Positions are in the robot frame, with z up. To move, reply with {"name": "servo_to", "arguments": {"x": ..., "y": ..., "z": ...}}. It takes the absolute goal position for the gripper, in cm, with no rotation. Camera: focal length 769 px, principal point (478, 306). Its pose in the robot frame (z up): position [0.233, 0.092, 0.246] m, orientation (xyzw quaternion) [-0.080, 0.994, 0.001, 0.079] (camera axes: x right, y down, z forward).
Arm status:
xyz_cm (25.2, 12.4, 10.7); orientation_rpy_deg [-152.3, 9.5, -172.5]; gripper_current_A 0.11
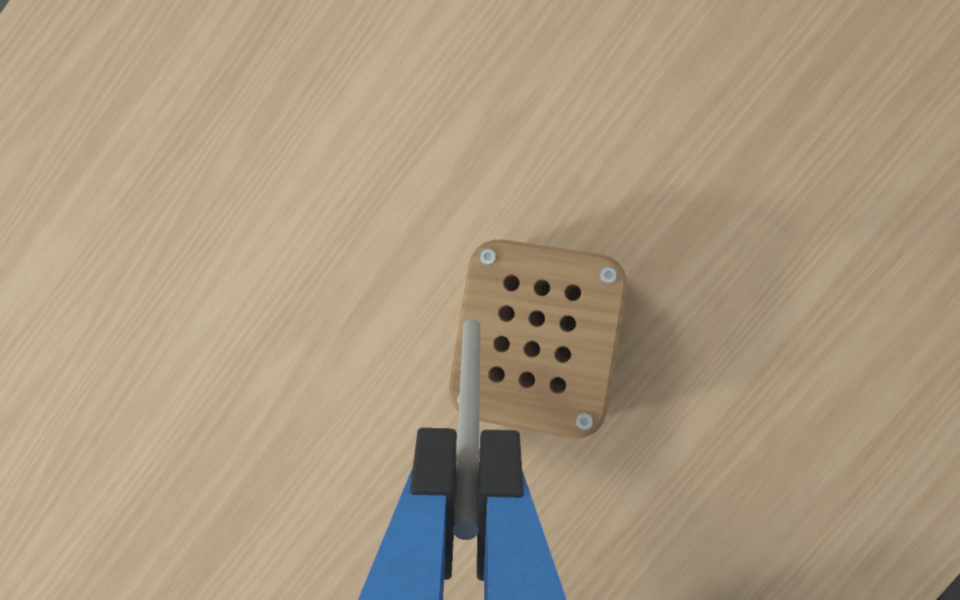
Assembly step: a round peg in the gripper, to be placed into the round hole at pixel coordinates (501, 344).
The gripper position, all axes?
(25.2, 12.4, 10.7)

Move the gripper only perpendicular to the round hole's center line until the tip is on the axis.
{"name": "servo_to", "arguments": {"x": 24.7, "y": 12.9, "z": 10.7}}
